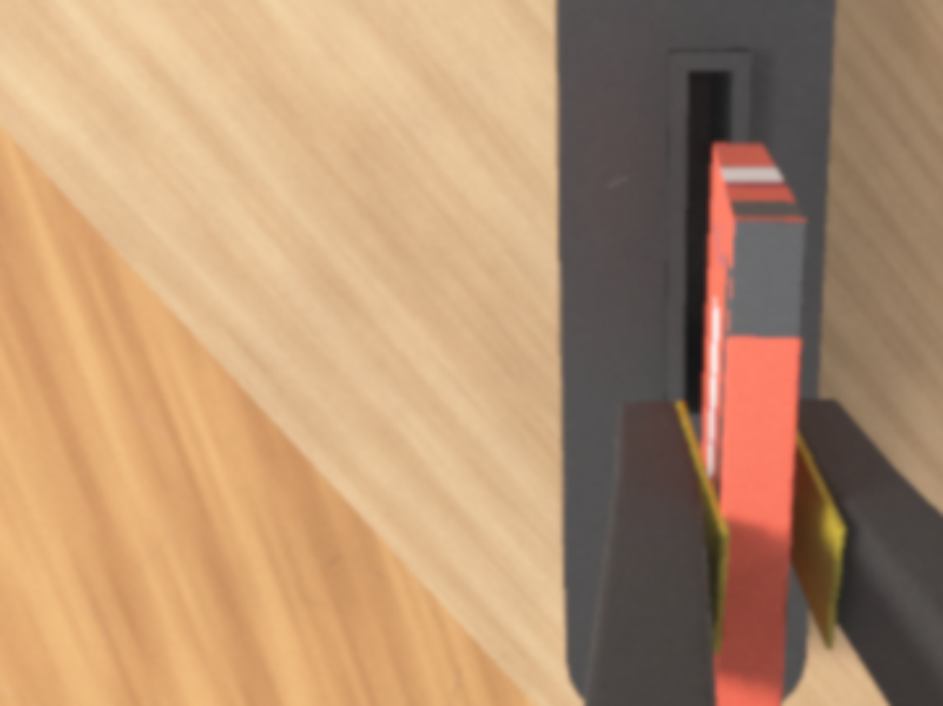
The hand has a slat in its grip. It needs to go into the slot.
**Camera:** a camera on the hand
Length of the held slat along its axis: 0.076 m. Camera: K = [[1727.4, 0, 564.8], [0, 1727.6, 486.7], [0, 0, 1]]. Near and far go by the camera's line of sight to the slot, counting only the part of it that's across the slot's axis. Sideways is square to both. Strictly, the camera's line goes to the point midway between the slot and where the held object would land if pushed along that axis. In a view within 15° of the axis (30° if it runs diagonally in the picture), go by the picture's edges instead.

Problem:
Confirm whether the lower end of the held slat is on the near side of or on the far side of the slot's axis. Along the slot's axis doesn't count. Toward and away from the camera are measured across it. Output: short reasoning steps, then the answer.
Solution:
Tip at [729, 342], slot at [707, 248]
Gap along the axis ≈ 31.3 mm
Pushed straight in, it lands at [707, 279]
Its miss has a component of 29.3 px to the far side
Scale that way ≈ 6.76 px/mm
Offset = 29.3 / 6.76 = 4.3 mm
Answer: far side
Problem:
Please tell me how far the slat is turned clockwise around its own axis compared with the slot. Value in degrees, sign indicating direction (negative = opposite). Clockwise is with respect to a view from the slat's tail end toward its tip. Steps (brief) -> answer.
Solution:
Across its tip, its midline runs from [706, 342] to [753, 343]
Matched to the slot, that would run from [706, 342] to [753, 342]
So it's rolled about 1° clockwise
Answer: 1
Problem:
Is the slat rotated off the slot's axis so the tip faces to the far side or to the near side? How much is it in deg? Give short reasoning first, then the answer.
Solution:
If it were straight, the slat would be seen about 18° from end-on
It's seen about 11° from end-on
Its tail end leans 18 - 11 = 7° to the near side, so its tip points to the far side
Answer: 7° to the far side
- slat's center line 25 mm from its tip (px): [736, 384]
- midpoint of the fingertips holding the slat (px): [726, 455]
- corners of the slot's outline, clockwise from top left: [687, 70], [733, 70], [725, 413], [682, 414]
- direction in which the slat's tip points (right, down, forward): [0.06, -0.27, 0.96]
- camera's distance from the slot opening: 25.0 cm
